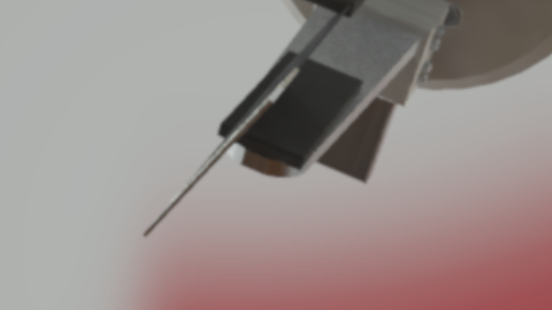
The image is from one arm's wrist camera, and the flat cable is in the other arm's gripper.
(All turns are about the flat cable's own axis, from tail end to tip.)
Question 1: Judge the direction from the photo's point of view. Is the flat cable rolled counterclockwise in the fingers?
no

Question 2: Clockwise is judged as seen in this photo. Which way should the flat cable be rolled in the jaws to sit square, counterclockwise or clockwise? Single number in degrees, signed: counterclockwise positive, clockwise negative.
23

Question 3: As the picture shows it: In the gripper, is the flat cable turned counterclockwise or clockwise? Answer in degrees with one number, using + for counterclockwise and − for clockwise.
-23
